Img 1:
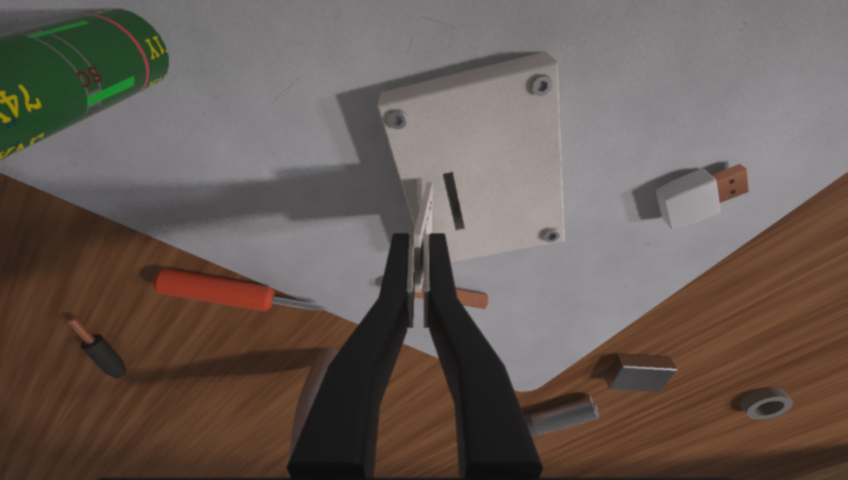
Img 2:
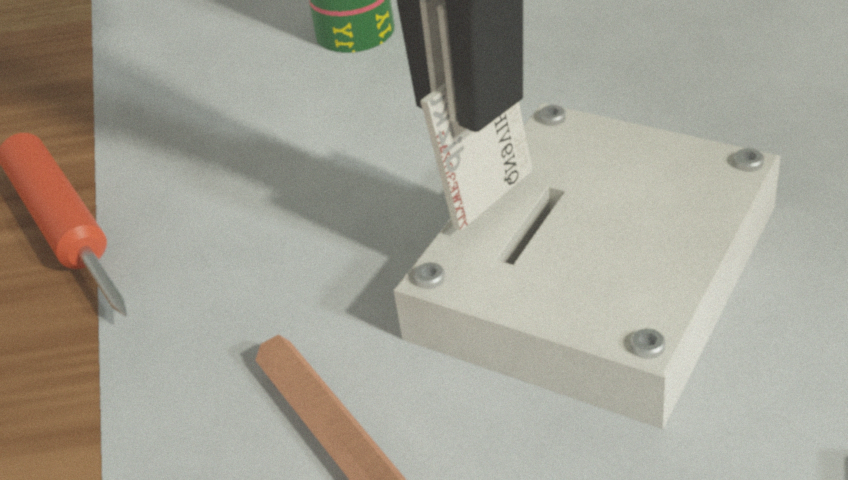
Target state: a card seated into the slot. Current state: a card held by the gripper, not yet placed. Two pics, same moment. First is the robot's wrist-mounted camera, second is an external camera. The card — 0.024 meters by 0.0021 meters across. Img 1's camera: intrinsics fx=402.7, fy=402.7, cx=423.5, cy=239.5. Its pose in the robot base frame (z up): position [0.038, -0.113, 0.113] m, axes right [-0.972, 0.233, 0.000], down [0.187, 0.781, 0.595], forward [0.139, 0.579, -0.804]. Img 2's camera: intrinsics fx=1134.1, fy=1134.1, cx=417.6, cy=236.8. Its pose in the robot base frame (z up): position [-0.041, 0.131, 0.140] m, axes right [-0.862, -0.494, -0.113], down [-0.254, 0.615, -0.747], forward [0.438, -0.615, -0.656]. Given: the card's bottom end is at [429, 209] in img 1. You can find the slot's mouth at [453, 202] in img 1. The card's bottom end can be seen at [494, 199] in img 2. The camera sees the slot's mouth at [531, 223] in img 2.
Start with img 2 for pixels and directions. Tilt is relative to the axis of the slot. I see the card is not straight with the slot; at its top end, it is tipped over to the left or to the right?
It is tipped to the left.
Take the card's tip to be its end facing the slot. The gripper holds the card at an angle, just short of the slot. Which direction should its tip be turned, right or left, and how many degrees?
Left, 7 degrees
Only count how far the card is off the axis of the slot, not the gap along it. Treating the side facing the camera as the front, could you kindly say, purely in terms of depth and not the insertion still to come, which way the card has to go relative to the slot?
Toward the front
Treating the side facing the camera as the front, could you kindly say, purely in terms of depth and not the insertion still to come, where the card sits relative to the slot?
Behind it
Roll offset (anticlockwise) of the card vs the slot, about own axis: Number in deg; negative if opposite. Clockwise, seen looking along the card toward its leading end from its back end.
-13
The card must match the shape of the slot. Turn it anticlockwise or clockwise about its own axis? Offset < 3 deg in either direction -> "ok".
Anticlockwise
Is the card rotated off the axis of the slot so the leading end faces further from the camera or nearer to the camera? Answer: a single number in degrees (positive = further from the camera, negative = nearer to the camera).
-4
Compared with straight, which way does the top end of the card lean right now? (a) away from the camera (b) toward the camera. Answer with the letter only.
a
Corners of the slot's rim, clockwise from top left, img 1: [441, 174], [452, 172], [464, 228], [455, 230]
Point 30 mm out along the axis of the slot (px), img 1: [459, 251]
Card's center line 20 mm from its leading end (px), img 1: [422, 242]
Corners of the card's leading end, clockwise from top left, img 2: [453, 228], [525, 168], [532, 171], [461, 231]
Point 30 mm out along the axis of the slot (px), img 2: [524, 108]
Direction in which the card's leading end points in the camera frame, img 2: [0.22, 0.78, 0.59]
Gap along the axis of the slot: 3.1 mm
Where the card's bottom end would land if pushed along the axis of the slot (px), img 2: [495, 210]
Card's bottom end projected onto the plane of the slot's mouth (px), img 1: [429, 205]
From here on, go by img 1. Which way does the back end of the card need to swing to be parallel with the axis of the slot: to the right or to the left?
Right
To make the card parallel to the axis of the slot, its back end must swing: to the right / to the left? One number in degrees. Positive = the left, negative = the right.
-8
